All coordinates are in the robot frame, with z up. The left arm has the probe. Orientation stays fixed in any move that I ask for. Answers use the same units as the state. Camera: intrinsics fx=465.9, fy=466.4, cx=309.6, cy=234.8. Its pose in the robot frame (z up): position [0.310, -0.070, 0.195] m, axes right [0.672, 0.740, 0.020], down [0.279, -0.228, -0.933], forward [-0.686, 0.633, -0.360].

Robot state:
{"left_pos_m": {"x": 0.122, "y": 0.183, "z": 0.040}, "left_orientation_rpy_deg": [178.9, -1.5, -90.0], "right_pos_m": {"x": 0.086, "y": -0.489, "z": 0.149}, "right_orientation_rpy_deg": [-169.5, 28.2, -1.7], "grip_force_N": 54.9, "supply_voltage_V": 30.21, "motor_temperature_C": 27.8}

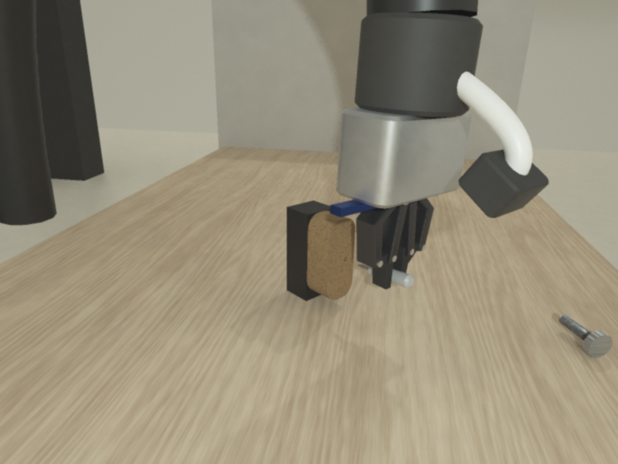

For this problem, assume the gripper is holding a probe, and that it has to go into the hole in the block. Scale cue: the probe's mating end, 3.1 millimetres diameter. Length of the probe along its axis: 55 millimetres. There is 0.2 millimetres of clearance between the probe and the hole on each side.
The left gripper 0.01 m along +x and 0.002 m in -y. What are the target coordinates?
{"x": 0.132, "y": 0.181, "z": 0.040}
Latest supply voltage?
30.21 V
